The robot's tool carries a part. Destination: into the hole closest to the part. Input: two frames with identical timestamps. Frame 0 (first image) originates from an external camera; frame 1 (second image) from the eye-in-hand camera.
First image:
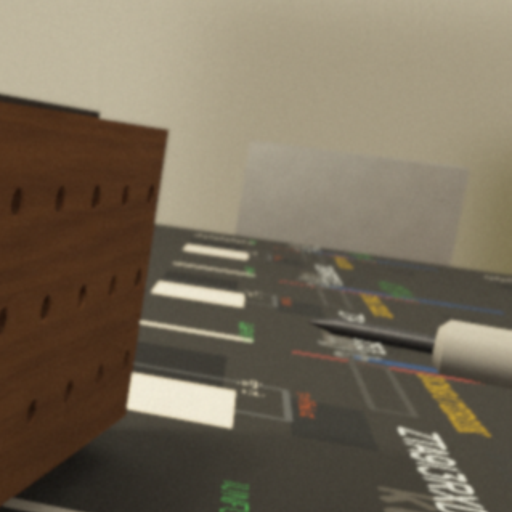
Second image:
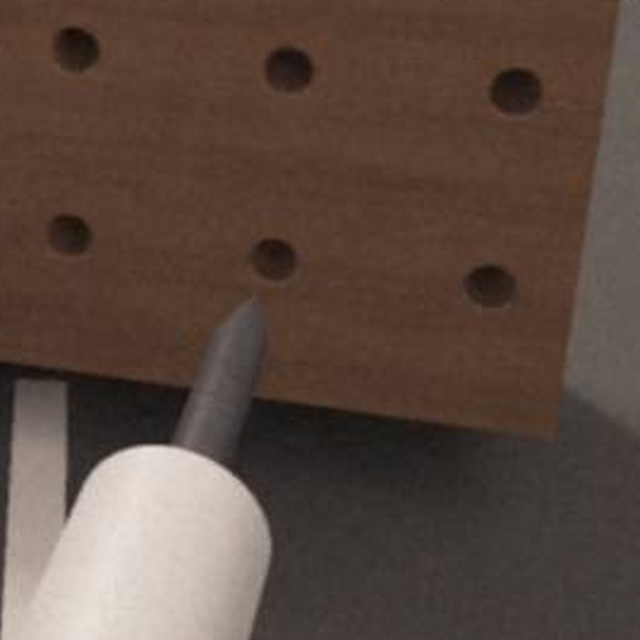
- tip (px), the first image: (309, 321)
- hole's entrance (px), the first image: (112, 287)
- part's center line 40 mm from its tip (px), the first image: (491, 356)
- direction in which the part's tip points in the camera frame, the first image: [-0.86, -0.18, 0.48]
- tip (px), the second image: (255, 300)
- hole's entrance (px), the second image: (288, 72)
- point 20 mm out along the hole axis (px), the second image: (277, 151)
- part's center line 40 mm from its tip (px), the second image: (137, 627)
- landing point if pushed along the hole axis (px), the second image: (289, 67)
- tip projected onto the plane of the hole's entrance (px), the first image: (113, 285)
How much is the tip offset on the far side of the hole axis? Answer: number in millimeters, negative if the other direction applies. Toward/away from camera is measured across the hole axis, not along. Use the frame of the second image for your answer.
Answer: -0.6
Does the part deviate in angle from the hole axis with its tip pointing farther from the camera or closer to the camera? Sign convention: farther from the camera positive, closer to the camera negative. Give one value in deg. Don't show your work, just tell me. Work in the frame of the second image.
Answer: 0
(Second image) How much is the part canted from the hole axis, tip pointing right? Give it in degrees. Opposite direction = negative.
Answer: 6
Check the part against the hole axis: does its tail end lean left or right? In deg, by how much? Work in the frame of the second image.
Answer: left, 6 deg
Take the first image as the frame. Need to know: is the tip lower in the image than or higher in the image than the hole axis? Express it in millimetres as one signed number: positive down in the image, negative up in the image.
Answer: -0.6
